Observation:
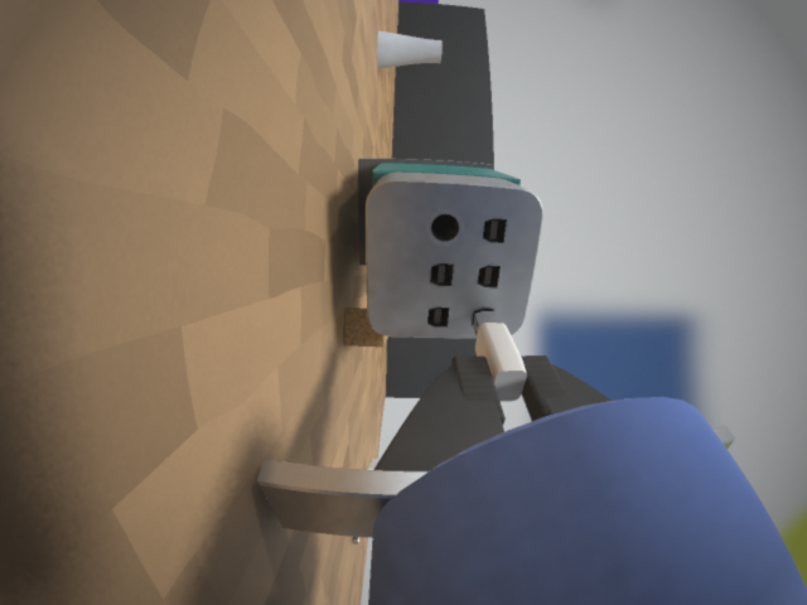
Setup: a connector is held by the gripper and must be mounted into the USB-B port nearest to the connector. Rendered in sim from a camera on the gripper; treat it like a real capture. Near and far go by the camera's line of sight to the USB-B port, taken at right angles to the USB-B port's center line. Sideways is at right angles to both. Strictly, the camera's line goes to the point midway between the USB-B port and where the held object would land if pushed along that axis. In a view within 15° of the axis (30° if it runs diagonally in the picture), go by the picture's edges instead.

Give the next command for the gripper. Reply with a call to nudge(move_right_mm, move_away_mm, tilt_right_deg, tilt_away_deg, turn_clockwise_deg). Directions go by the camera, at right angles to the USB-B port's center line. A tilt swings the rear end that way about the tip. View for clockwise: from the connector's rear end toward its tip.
nudge(-0.1, 0.1, 0, 0, 0)
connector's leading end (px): [483, 320]
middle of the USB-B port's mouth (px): [482, 318]
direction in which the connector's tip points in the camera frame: [0.01, -0.46, 0.89]
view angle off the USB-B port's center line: 32.2 degrees
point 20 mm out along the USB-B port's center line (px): [494, 348]
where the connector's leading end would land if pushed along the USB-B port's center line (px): [482, 317]
